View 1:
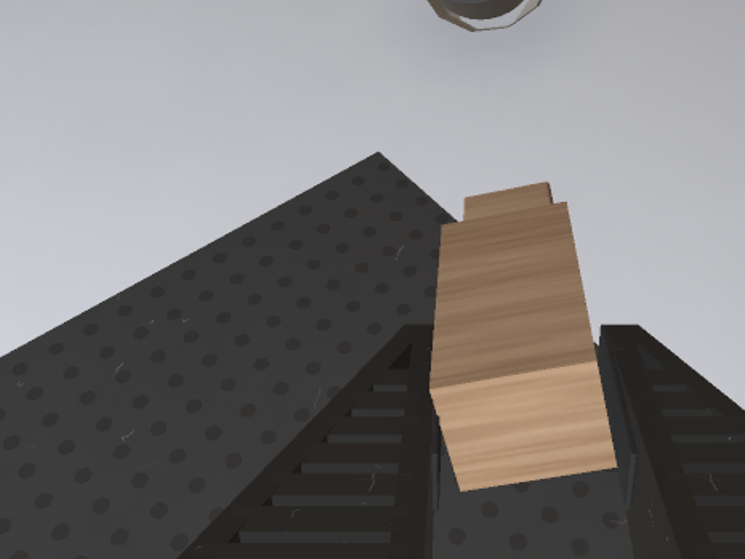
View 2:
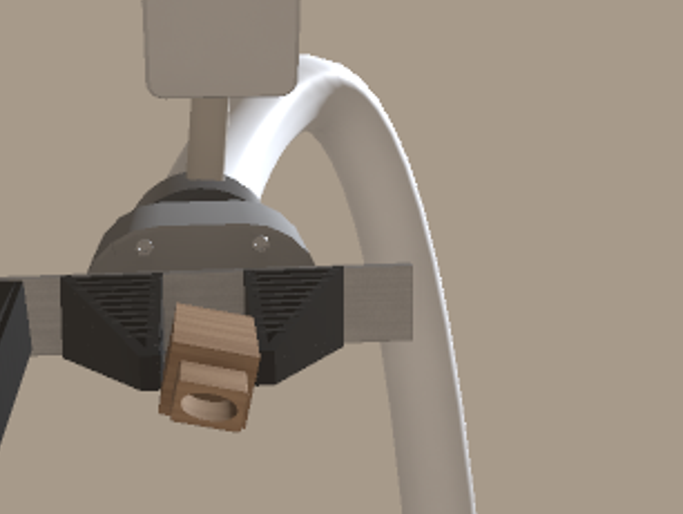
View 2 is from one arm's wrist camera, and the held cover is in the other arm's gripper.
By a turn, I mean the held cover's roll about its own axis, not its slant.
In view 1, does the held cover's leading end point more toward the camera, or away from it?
Away

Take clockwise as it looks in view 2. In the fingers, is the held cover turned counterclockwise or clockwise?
Clockwise

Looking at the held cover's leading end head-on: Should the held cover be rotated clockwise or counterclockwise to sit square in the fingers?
Counterclockwise

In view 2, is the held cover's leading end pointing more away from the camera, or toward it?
Toward

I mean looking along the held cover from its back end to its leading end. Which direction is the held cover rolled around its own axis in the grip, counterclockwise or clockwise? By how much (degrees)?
Counterclockwise, 12.7°
